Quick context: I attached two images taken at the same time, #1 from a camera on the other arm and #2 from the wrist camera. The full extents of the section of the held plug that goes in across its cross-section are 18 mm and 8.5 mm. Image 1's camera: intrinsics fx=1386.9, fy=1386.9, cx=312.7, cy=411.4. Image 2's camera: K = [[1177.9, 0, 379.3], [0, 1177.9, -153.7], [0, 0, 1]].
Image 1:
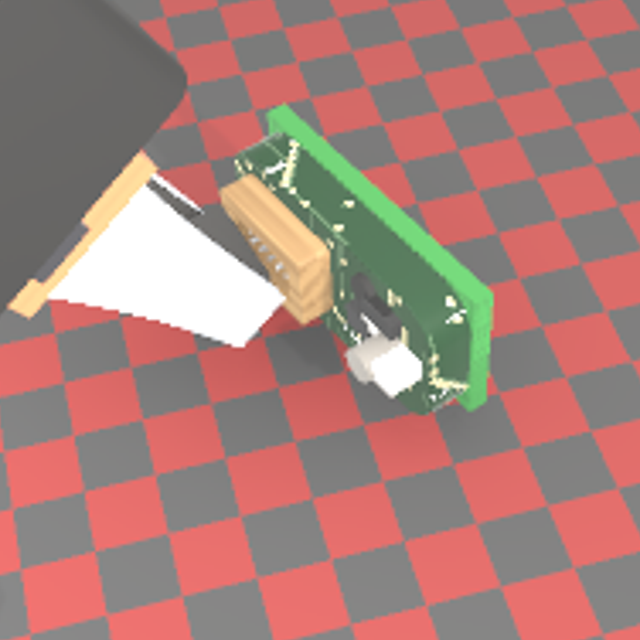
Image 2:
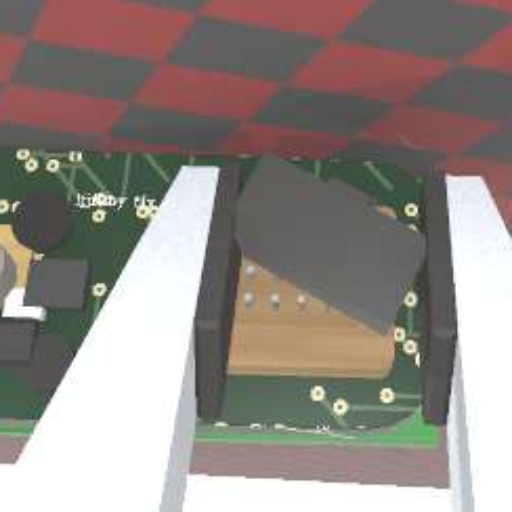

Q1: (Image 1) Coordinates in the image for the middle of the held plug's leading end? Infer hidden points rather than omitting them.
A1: (242, 248)
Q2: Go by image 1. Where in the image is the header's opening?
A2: (261, 257)
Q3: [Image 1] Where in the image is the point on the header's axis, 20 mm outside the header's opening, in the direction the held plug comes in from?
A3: (175, 304)
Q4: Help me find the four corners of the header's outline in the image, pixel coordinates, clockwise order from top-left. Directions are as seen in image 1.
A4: (232, 213), (287, 268), (290, 301), (237, 246)
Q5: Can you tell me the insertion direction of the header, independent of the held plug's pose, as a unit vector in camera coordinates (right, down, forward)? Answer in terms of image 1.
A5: [0.81, -0.49, 0.31]
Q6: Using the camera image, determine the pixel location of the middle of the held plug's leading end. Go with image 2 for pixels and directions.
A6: (332, 261)
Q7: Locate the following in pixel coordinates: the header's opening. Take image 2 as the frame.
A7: (275, 281)
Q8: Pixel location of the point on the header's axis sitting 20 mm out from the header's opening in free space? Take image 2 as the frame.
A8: (269, 237)
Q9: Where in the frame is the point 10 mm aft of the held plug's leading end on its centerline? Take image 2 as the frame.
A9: (328, 244)
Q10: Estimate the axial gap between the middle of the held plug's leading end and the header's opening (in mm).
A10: 0.6
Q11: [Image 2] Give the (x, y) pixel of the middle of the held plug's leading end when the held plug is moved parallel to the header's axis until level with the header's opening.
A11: (332, 262)
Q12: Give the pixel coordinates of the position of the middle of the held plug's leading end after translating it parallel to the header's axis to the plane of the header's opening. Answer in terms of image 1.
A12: (244, 246)
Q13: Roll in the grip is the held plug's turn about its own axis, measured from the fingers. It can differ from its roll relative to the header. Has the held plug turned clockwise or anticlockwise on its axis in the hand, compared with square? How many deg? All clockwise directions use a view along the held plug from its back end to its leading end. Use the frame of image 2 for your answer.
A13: 26° clockwise
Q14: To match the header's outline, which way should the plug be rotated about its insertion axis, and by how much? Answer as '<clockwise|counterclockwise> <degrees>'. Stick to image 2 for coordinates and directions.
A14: counterclockwise 26
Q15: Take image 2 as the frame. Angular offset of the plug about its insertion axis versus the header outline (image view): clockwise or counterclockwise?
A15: clockwise
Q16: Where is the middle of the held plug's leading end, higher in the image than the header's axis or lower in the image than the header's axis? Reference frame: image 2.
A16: Higher
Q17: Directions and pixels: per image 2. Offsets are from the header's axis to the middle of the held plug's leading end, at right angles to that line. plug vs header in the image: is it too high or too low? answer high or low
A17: high
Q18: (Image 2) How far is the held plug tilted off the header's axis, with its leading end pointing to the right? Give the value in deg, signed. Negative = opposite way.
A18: 3
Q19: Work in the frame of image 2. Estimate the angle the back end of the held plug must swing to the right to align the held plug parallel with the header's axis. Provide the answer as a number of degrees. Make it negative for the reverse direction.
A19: 3
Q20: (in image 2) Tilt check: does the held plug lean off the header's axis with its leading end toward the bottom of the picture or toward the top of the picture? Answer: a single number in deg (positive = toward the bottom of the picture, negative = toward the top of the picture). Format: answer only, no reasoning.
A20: -2
